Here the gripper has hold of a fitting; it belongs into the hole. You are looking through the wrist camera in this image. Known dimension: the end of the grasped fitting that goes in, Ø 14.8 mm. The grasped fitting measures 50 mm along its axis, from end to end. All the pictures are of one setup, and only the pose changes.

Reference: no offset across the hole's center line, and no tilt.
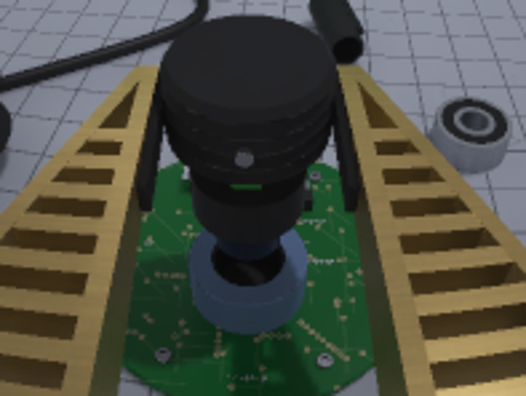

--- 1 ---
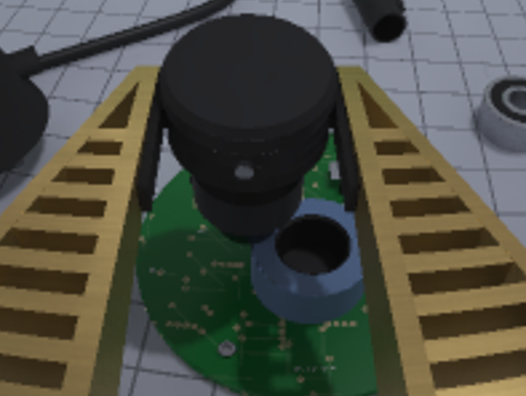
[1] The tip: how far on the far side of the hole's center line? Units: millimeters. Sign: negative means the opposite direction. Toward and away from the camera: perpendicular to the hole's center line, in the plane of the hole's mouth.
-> 5.5

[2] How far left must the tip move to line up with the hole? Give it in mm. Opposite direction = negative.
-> -15.4

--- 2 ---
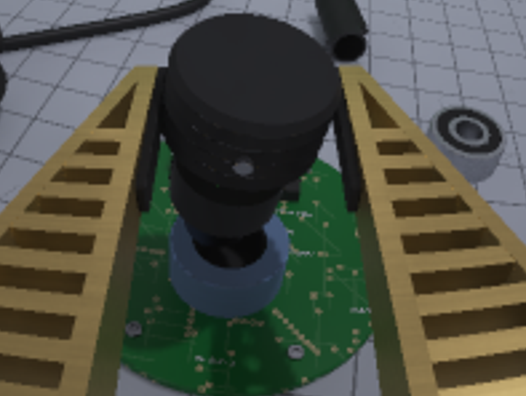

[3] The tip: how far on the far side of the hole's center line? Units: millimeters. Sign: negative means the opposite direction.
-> 1.5

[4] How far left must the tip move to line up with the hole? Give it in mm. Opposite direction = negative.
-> -3.8

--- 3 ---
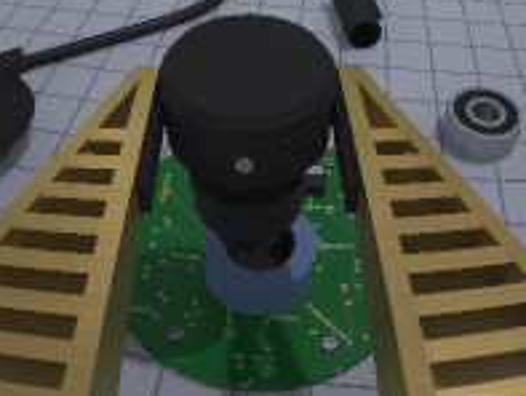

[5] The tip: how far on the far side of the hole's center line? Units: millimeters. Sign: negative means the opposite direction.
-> -3.8

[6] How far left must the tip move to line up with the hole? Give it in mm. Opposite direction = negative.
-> -2.8

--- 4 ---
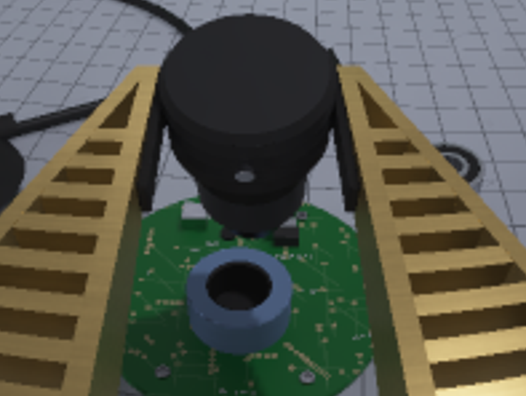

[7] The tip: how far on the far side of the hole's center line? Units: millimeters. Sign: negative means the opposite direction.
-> -0.1

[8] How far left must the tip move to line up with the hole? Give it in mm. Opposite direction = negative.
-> 3.5
